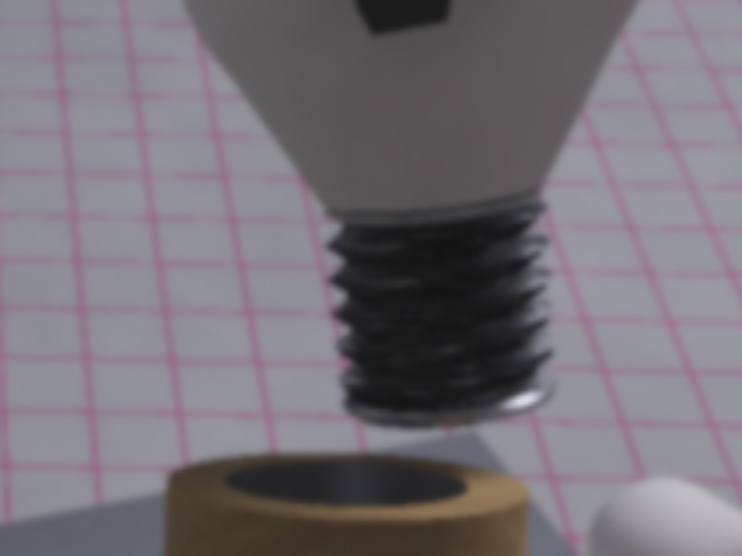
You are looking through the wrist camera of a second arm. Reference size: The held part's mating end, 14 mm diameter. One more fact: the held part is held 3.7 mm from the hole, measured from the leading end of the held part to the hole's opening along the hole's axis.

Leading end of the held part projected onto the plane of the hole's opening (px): [444, 458]
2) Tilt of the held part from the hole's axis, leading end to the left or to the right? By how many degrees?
7.0° right
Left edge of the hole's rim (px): [223, 478]
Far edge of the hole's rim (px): [348, 462]
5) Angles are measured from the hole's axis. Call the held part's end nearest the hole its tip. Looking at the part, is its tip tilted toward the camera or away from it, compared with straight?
away
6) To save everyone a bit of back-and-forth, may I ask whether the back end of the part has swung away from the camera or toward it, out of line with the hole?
Toward
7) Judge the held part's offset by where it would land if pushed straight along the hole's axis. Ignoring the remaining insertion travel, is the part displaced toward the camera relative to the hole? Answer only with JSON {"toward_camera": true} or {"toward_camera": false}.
{"toward_camera": false}
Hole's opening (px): [344, 483]
